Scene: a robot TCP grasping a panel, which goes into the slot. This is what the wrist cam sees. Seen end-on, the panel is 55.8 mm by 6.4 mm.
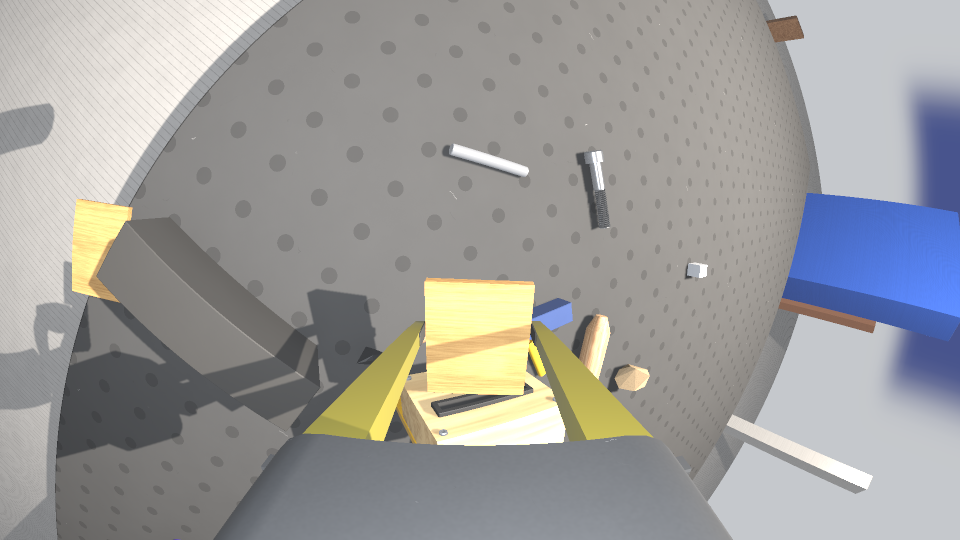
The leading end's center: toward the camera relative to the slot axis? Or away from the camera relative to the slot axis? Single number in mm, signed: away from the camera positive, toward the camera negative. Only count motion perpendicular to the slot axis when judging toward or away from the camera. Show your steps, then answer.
Leading end at (475, 391), slot at (484, 395)
Gap along the axis ≈ 4.9 mm
Pushed straight in, it lands at (475, 398)
Its miss has a component of 2.3 px toward the camera
Scale that way ≈ 0.85 px/mm
Offset = 2.3 / 0.85 = 2.7 mm
Answer: -2.7

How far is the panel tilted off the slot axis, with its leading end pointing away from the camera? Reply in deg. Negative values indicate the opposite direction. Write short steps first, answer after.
If it were straight, the panel would be seen about 60° from end-on
It's seen about 54° from end-on
Its back end leans 60 - 54 = 6° toward the camera, so its leading end points away from the camera
Answer: +6

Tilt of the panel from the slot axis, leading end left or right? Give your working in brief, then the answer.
Leading end at (475, 391)
50 mm back along its center line: (478, 314)
If it were straight, that would be at (475, 311)
The difference has a component of 3.5 px right
At about 1.87 px/mm, that's 3.5 / 1.87 = 1.9 mm
Its back end leans asin(1.9 / 50) = 2° that way, so its leading end points left
Answer: Left

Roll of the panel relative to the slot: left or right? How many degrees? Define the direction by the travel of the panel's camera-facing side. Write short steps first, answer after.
Across its leading end, its midline runs from (428, 388) to (522, 392)
Matched to the slot, that would run from (430, 401) to (515, 380)
So it's rolled about 26° left
Answer: 26 deg left

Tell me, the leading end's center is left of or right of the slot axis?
Left

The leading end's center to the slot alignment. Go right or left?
Right

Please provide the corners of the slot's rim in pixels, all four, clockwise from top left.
(437, 403), (520, 382), (527, 387), (441, 409)

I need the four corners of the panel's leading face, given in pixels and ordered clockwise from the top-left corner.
(429, 385), (522, 389), (523, 395), (427, 392)

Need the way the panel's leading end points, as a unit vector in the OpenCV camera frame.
[-0.04, 0.96, 0.28]

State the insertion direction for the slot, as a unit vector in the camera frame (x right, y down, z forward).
[0.00, 0.98, 0.18]
